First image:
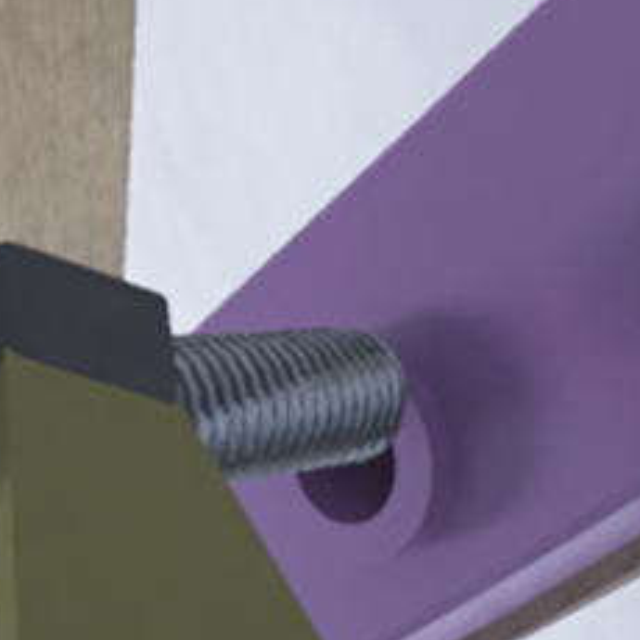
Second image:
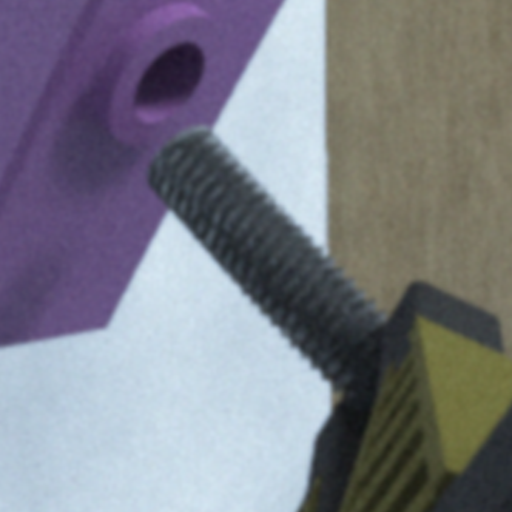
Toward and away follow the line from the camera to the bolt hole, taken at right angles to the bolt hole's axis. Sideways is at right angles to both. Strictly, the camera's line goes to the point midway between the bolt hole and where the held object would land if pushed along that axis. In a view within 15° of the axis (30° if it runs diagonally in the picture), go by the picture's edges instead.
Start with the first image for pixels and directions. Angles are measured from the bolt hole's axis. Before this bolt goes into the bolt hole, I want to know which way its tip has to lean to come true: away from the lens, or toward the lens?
Toward the lens
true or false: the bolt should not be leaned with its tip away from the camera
true
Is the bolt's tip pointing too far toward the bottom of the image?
Yes
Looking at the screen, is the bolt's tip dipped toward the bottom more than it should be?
Yes
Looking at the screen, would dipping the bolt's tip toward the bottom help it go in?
No
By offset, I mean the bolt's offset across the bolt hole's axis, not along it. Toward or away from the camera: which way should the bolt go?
Away from the camera
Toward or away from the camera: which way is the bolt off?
Toward the camera
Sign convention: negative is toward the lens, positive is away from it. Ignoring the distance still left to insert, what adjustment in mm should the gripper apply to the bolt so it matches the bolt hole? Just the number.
5.9
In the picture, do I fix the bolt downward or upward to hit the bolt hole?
Fix it downward in the picture.
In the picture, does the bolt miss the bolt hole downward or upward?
It misses upward in the picture.
